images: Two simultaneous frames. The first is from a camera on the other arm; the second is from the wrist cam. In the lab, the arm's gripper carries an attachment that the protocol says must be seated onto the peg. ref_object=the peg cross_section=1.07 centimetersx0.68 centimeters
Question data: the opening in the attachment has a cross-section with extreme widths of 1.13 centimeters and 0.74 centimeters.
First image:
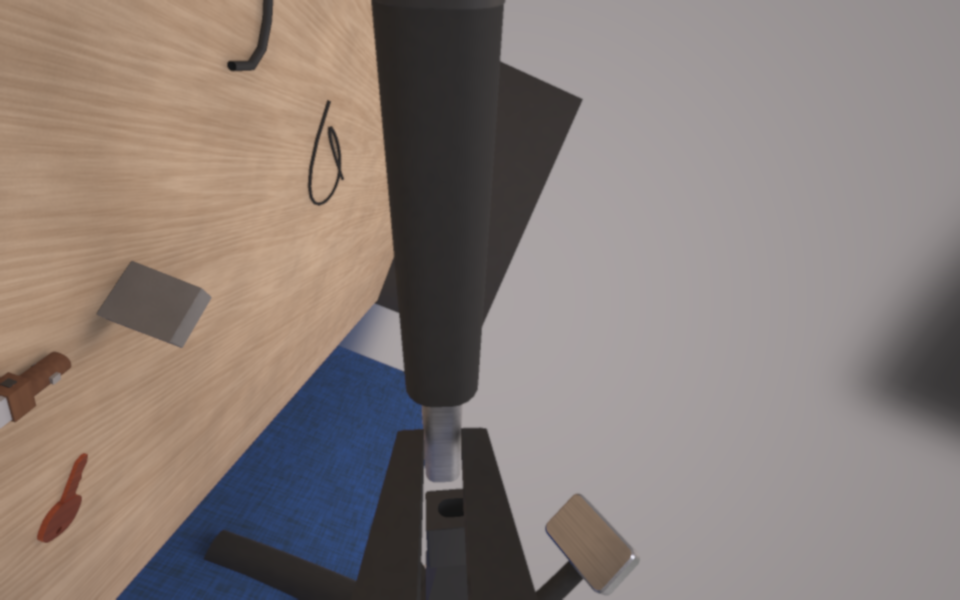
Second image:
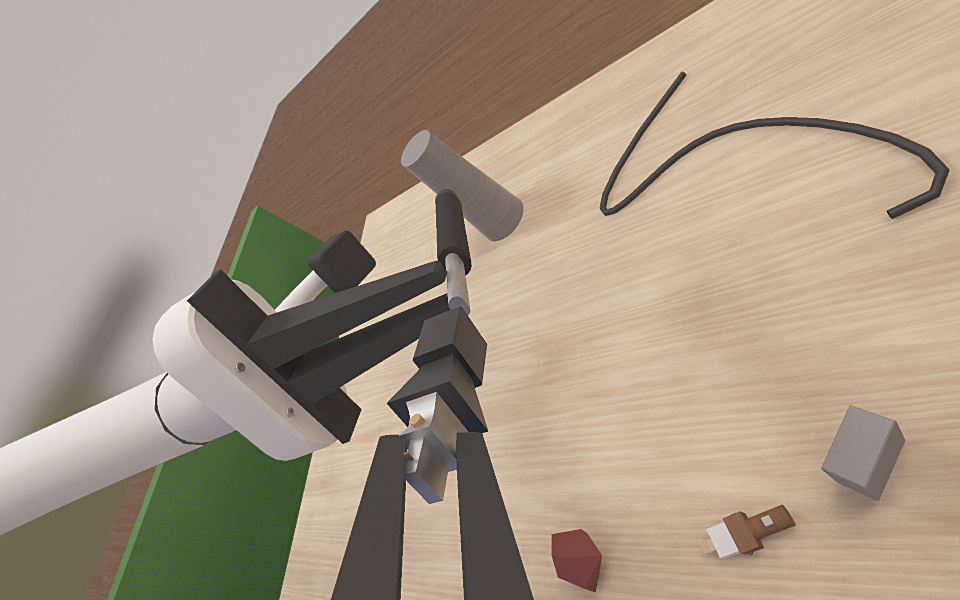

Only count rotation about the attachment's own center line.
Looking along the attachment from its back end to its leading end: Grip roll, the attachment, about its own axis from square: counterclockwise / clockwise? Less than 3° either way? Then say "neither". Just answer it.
Counterclockwise
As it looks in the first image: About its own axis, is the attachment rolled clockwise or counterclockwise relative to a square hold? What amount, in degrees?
Clockwise, 32°
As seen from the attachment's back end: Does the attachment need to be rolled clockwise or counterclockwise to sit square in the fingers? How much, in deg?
Clockwise, 32°
